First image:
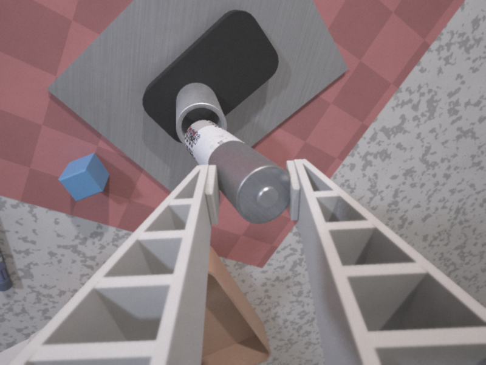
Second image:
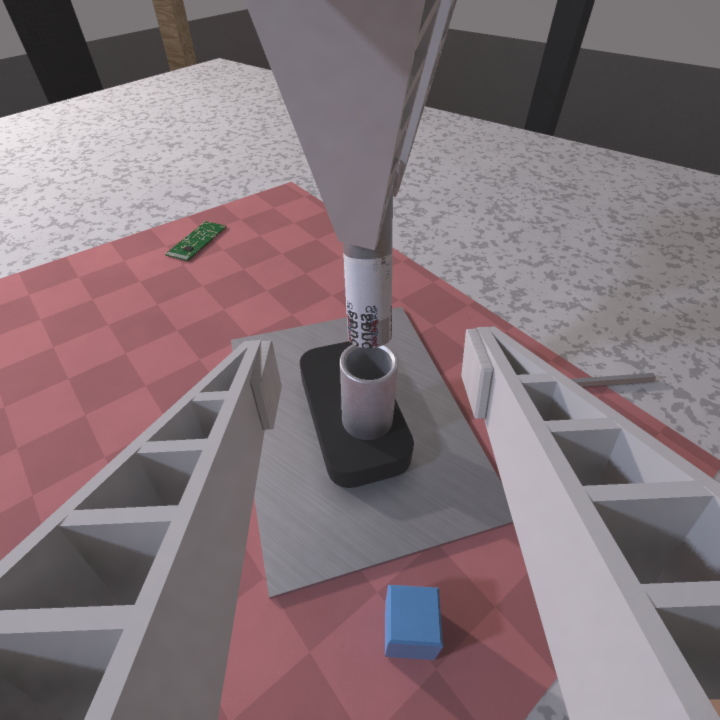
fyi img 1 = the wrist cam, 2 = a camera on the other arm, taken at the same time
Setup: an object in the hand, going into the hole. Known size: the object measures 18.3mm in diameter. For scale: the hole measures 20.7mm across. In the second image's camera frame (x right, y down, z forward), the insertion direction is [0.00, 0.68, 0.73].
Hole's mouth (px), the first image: (201,128)
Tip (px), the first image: (203,139)
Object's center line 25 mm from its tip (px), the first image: (220,155)
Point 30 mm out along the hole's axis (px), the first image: (207,153)
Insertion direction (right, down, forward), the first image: [-0.19, -0.51, 0.84]
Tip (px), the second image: (369,337)
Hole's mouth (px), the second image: (369,360)
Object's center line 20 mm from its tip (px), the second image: (368,293)
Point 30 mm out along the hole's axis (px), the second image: (370,308)
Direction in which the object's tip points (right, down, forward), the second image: [0.04, 0.84, 0.54]
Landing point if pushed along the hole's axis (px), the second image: (369,361)
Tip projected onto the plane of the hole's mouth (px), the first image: (201,128)
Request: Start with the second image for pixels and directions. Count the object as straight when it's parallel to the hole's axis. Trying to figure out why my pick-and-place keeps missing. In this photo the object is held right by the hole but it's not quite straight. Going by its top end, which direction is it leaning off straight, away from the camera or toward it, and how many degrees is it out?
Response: Away from the camera, 13.7°
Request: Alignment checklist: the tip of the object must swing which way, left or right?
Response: left
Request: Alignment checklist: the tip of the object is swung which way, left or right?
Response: right
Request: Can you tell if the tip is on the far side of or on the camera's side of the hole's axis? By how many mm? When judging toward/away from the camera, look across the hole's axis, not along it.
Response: 0 mm
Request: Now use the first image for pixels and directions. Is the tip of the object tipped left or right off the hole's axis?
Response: Left
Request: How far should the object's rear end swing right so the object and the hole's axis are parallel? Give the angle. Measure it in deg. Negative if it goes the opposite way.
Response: -12.8
